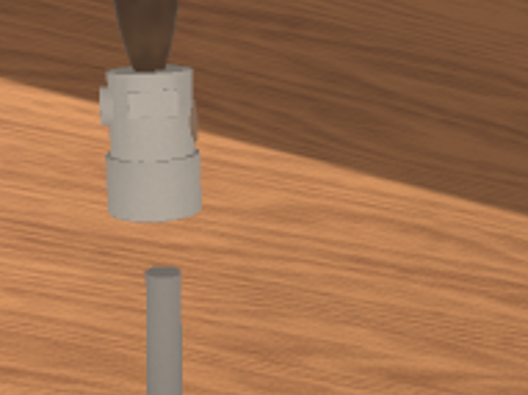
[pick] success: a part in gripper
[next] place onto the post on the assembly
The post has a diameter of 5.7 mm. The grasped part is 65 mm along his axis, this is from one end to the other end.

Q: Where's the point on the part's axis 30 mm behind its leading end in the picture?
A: (147, 29)
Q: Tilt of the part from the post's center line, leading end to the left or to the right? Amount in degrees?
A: Right, 2°
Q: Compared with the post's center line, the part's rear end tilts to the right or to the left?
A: Left
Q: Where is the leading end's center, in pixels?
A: (155, 211)
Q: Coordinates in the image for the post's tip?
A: (163, 271)
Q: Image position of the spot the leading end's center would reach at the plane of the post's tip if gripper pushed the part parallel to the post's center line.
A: (155, 256)
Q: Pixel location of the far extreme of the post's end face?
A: (163, 265)
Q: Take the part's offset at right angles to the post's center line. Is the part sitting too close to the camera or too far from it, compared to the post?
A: Too far
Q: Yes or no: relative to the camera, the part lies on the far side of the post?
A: Yes
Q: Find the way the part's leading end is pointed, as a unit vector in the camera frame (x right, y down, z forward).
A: [0.04, 0.99, 0.14]
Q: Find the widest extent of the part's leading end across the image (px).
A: 93 px
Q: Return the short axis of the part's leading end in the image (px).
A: 22 px
